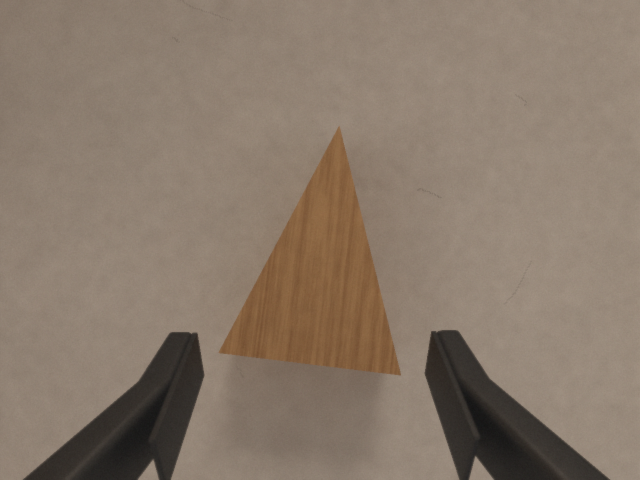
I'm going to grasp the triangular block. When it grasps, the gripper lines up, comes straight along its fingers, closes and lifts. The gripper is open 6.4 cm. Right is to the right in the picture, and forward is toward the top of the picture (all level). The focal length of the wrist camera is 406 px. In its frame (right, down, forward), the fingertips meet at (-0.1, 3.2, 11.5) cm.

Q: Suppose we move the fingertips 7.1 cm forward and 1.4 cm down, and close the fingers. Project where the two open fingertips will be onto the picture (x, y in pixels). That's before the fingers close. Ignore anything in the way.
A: (215, 125) and (410, 125)

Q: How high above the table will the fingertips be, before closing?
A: 4.0 cm

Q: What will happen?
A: The fingers miss it, and close on air.

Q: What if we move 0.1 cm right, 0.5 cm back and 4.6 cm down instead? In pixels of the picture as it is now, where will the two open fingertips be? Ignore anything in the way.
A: (236, 342) and (398, 341)

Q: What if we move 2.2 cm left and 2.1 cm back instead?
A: (119, 431) and (349, 428)

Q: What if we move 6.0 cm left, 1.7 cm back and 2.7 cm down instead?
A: (48, 386) and (235, 385)

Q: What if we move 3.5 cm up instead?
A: (151, 393) and (477, 391)

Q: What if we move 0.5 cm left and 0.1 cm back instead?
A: (185, 358) and (411, 356)
